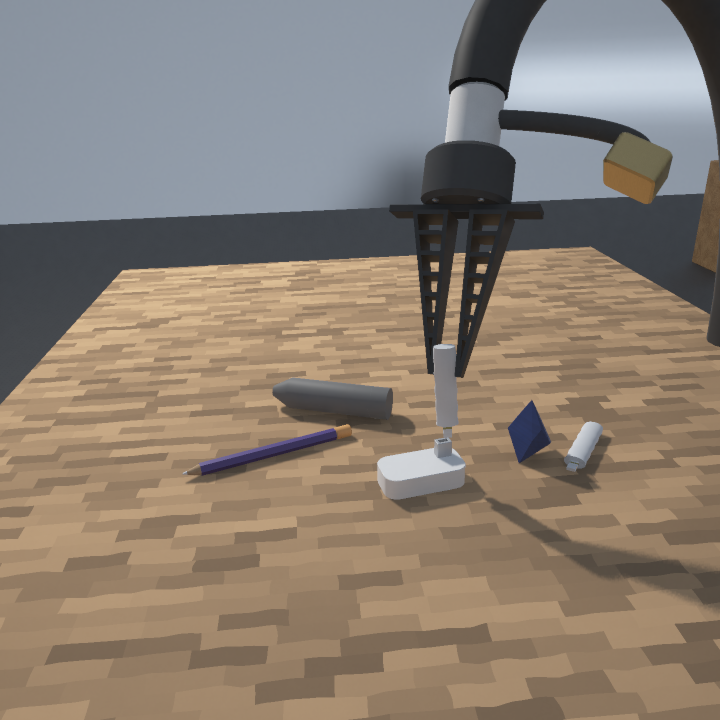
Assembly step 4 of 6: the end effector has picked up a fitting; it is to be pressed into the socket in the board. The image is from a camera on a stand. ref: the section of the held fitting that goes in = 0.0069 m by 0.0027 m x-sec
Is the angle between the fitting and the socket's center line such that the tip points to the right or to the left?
right

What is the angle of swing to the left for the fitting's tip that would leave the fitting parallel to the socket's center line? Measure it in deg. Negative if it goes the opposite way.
+3.6

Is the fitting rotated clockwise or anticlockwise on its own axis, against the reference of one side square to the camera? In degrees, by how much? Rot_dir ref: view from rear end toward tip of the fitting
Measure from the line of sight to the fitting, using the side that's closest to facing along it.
Can't tell exactly from this view: probably between 39.0 degrees clockwise and 13.0 degrees anticlockwise. I'd look again from closer, or from another side.

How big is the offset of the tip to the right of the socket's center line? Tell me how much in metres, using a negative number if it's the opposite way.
+0.0035

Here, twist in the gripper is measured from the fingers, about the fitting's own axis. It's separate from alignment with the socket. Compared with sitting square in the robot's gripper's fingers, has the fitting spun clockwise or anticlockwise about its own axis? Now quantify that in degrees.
Unclear from this view: probably between 12.0 degrees clockwise and 40.0 degrees anticlockwise. A closer look or another angle would help.

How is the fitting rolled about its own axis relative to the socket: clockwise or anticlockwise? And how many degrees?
Unclear from this view: somewhere between 60.0 degrees clockwise and 9.0 degrees clockwise. A closer look or another angle would help.
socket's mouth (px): (443, 440)
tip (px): (447, 436)
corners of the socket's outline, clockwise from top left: (437, 440), (446, 438), (448, 440), (439, 442)
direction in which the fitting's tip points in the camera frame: [0.09, 0.91, 0.40]
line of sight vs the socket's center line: 59.1 degrees
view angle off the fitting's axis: 59.2 degrees
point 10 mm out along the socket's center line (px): (443, 429)
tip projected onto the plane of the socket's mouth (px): (447, 442)
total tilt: 3.6 degrees
